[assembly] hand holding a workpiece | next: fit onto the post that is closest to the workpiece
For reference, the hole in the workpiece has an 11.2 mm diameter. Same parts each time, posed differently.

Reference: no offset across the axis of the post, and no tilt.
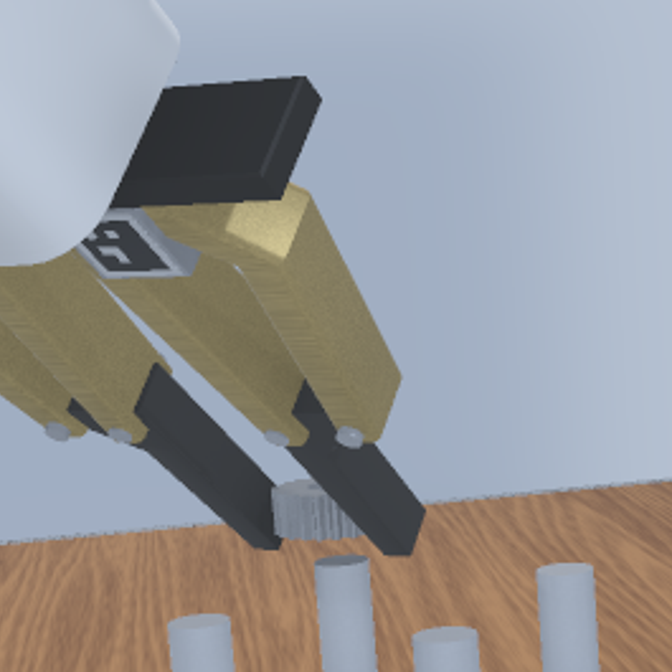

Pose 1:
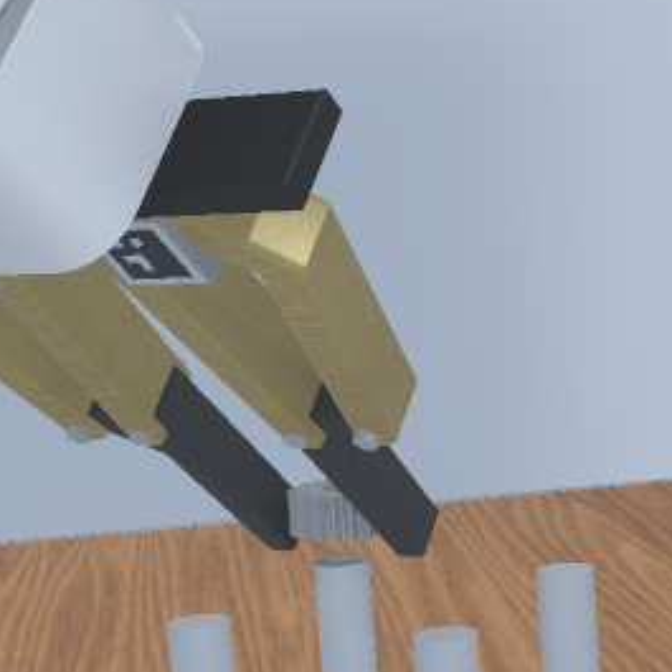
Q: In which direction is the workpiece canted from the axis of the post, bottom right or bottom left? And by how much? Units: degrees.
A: 0 degrees
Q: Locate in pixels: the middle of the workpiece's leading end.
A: [352, 528]
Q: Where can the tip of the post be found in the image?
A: [341, 560]
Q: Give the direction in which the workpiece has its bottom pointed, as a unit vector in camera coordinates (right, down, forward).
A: [0.06, 0.98, 0.17]

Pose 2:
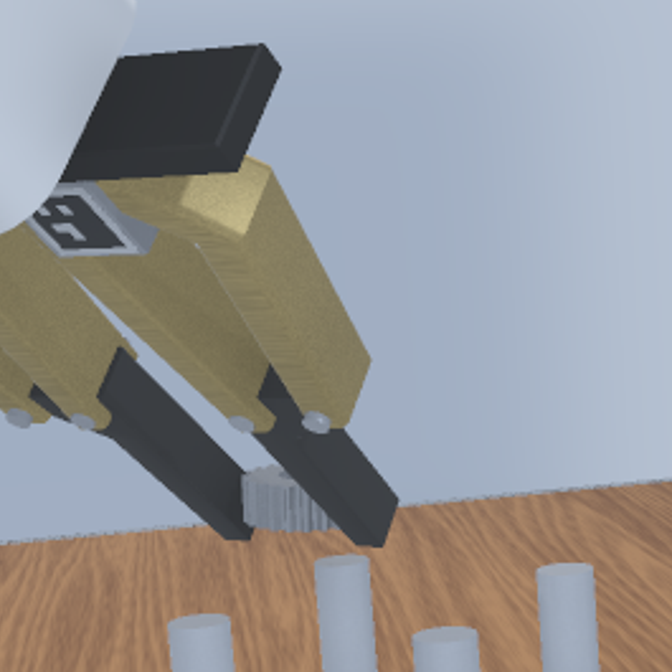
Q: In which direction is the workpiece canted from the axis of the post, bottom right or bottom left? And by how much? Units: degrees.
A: 3 degrees left
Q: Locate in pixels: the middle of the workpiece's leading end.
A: [308, 517]
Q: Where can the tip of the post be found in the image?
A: [341, 560]
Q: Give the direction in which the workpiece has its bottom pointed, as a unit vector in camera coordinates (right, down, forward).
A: [0.00, 0.98, 0.20]

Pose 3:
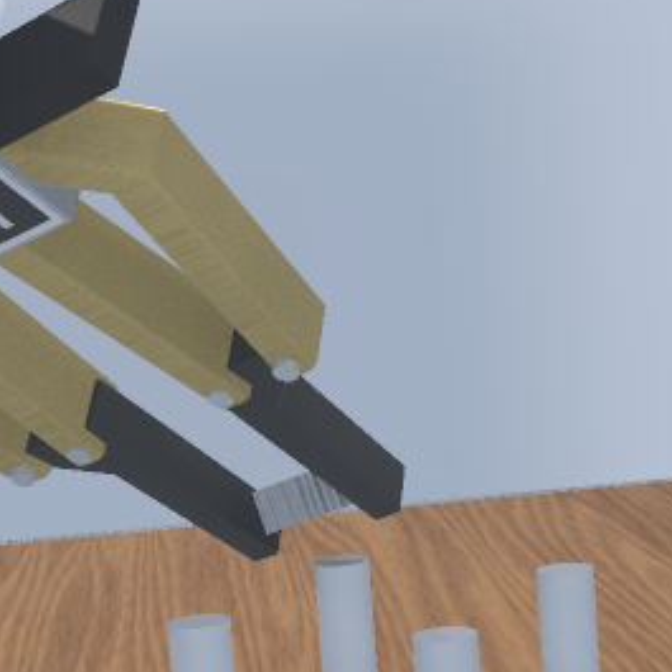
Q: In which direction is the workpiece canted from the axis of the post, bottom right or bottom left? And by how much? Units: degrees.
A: 15 degrees right
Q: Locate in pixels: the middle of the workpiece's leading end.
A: [327, 512]
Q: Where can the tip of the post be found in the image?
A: [341, 560]
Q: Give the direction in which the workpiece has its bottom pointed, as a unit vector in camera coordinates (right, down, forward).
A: [0.34, 0.94, 0.03]

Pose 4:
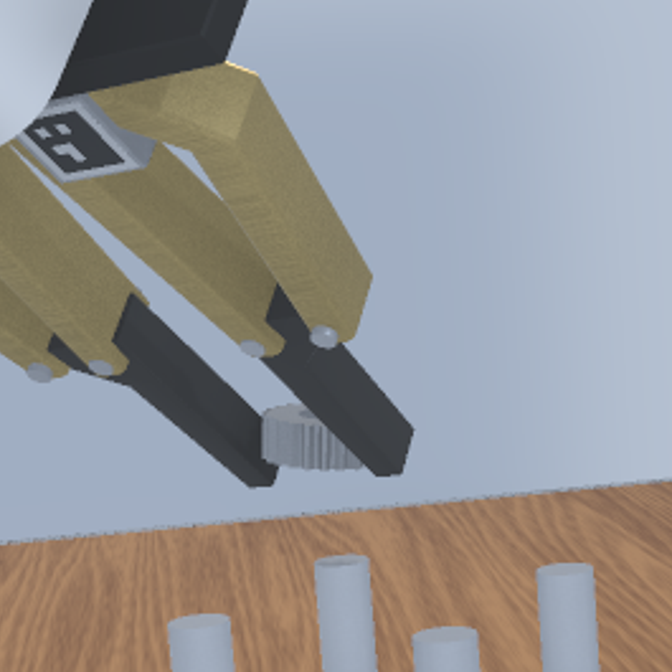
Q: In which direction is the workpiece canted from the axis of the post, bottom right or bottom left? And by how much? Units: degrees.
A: 6 degrees left
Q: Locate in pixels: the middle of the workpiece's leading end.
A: [325, 457]
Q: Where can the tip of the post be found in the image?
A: [341, 560]
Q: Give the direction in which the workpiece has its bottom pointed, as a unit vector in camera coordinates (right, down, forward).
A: [-0.05, 0.98, 0.22]

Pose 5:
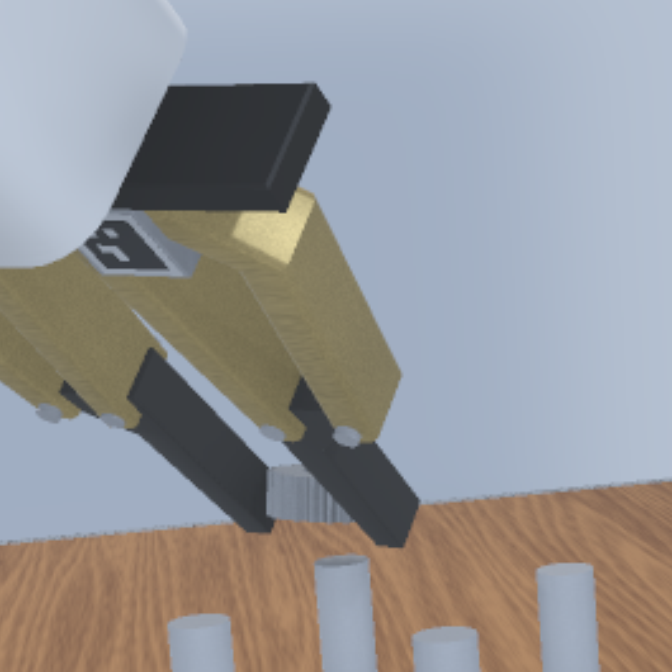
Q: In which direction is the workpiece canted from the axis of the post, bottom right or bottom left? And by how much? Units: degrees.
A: 5 degrees left
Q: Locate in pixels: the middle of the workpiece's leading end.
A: [331, 514]
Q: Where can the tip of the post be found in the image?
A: [341, 560]
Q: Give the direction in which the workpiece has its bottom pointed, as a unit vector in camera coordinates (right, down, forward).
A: [-0.03, 0.99, 0.12]
